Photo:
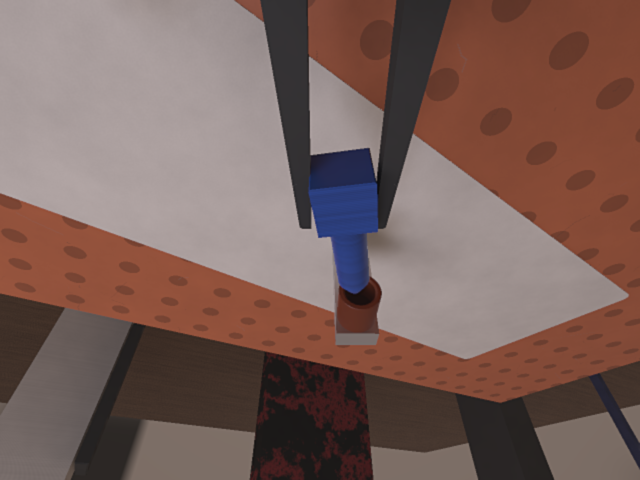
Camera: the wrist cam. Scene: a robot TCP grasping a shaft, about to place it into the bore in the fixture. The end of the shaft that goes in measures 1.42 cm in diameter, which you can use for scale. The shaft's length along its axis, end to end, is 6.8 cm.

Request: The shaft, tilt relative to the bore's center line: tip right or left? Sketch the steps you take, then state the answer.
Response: Tip at (354, 288)
50 mm back along its center line: (345, 209)
If it were straight, that would be at (366, 210)
The difference has a component of 20.5 px left
At about 2.8 px/mm, that's 20.5 / 2.8 = 7.3 mm
Its rear end leans asin(7.3 / 50) = 8° that way, so its tip points right
=> Right
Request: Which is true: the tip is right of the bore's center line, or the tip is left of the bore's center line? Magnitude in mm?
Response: 2.9 mm left
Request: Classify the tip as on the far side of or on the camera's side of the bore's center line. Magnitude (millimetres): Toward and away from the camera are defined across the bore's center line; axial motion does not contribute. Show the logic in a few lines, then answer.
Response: Tip at (354, 288), bore at (360, 290)
Gap along the axis ≈ 29.2 mm
Pushed straight in, it lands at (350, 319)
Its miss has a component of 29.7 px towards the camera
Scale that way ≈ 1.55 px/mm
Offset = 29.7 / 1.55 = 19.2 mm
=> 19.2 mm to the camera's side
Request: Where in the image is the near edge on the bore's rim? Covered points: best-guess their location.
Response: (358, 304)
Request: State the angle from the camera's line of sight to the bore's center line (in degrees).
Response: 34
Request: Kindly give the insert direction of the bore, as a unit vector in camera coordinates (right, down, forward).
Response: [0.00, 0.67, 0.74]
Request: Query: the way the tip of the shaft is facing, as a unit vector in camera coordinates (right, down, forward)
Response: [0.14, 0.68, 0.72]
